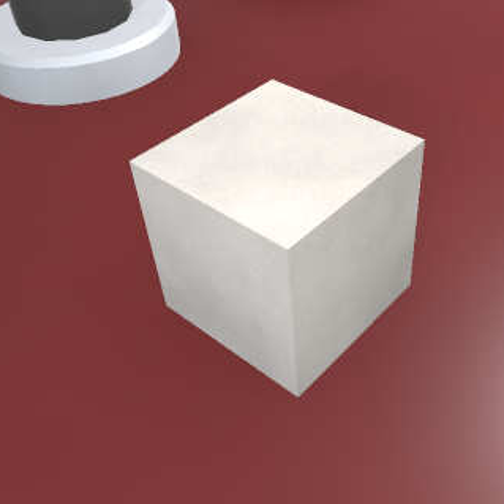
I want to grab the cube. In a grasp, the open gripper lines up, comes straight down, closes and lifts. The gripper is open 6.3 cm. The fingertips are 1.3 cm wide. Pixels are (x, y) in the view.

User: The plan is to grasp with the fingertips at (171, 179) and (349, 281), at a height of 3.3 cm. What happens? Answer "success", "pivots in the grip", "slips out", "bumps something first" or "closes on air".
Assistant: success
